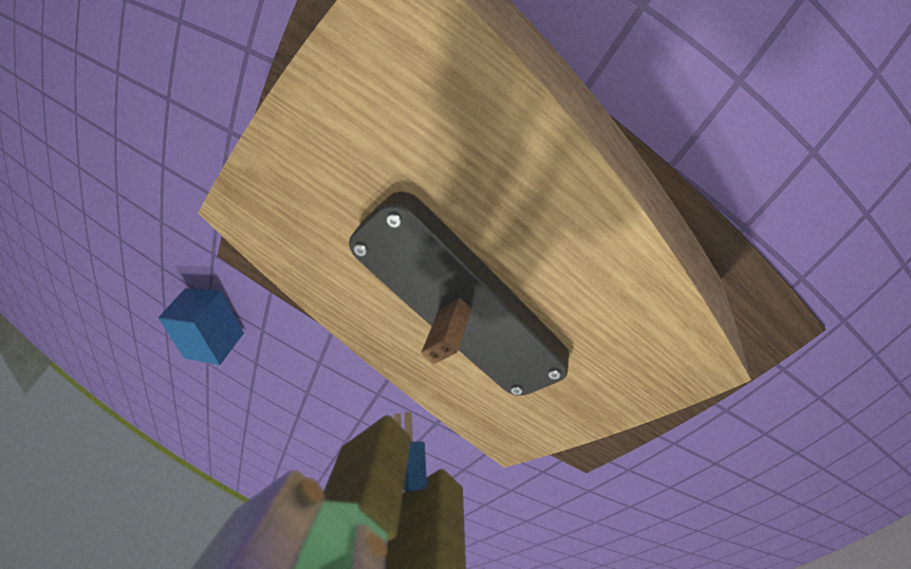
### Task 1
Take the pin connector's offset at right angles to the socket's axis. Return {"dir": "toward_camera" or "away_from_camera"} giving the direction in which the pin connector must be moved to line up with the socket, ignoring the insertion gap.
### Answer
{"dir": "toward_camera"}

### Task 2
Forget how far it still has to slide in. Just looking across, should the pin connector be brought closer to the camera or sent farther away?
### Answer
closer

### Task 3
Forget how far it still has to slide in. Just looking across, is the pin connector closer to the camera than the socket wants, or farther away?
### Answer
farther away

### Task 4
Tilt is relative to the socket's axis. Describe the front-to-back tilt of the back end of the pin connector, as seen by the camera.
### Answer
Leaning away from the camera

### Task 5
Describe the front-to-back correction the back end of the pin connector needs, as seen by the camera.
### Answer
Leaning toward the camera

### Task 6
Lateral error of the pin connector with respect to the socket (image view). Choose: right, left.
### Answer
Left

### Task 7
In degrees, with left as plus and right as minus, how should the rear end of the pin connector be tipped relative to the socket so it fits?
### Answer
+23°

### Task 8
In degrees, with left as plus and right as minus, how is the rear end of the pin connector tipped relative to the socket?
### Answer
-23°

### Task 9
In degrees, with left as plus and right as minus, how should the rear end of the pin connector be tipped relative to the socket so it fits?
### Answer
+23°
